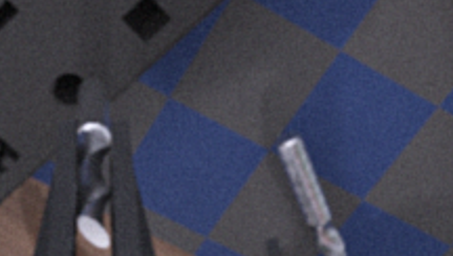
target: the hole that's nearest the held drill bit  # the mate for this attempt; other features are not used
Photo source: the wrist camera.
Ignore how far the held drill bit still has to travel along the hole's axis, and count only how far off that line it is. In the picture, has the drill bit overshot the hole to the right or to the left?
It has overshot to the right.
